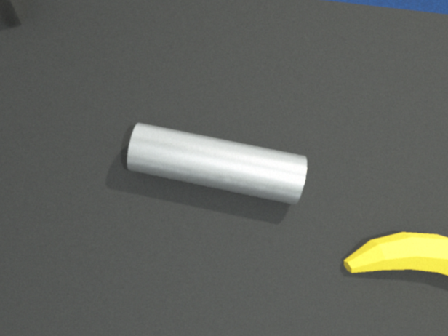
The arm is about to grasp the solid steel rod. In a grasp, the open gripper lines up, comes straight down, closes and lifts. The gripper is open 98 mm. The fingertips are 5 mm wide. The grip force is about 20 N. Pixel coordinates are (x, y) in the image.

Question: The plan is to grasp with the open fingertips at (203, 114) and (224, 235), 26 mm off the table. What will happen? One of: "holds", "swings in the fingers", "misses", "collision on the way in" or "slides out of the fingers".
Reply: slides out of the fingers
